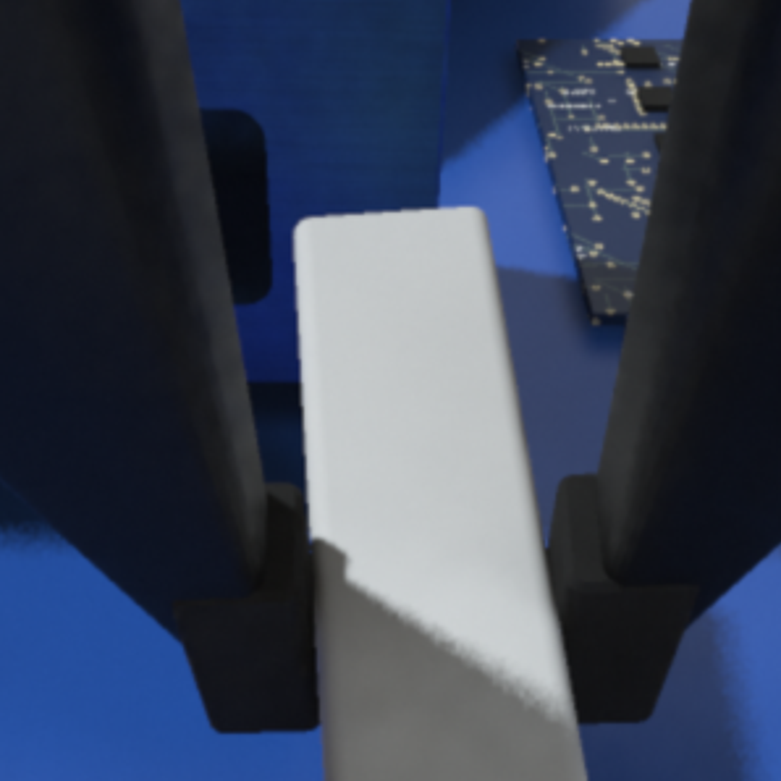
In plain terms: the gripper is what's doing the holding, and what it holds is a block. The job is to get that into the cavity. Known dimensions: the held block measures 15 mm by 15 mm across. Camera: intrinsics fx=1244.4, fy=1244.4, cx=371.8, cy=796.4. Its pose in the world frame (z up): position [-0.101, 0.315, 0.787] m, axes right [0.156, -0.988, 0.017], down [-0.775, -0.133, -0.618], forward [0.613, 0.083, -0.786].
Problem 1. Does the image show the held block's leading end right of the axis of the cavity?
yes

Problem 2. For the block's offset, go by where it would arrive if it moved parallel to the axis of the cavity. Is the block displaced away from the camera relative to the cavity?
No

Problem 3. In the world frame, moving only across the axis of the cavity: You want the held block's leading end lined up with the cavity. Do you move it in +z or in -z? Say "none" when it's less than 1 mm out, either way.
none

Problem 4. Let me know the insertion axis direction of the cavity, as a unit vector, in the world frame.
[0.99, 0.16, 0.00]

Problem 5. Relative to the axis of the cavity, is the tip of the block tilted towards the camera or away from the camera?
towards

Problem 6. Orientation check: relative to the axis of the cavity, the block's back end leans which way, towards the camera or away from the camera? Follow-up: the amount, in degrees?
8° away

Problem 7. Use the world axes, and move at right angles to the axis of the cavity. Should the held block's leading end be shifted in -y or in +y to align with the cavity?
+y

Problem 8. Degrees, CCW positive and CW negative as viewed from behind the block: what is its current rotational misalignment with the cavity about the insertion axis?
3°

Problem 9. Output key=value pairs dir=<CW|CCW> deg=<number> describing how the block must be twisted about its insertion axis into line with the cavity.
dir=CW deg=3

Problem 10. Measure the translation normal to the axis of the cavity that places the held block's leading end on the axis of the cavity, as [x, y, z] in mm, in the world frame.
[-3.1, 19.2, -0.6]
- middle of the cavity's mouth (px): (170, 211)
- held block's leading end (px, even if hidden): (391, 292)
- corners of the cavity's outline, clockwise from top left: (52, 105), (264, 109), (274, 305), (87, 302)
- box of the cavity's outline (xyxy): [52, 105, 274, 305]
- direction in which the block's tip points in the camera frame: [-0.07, -0.86, 0.50]
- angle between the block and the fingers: 83°
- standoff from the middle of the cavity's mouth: 14 mm
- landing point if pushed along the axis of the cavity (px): (390, 208)
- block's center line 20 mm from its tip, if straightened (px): (395, 441)
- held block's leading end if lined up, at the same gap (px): (153, 295)
